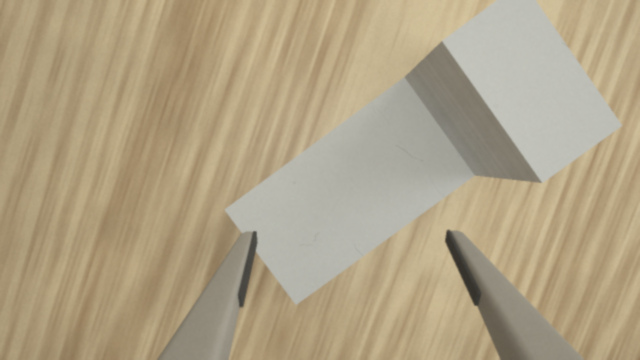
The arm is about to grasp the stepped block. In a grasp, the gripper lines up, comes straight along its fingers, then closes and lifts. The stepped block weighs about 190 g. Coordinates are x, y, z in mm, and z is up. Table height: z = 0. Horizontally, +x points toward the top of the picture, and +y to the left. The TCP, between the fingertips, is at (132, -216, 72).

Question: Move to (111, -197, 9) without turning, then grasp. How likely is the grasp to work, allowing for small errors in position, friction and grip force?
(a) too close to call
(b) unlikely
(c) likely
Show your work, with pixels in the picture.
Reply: Open fingertips: (239, 253) and (364, 252)
Their height above the table: 9 mm
Way in: a finger hits the stepped block at (365, 252).
Answer: b

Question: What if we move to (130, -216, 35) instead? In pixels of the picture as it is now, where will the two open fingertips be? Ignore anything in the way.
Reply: (271, 222) and (416, 221)

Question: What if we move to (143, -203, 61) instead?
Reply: (224, 198) and (398, 196)

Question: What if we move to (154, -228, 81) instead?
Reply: (295, 167) and (498, 166)

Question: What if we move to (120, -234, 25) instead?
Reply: (315, 242) and (452, 241)
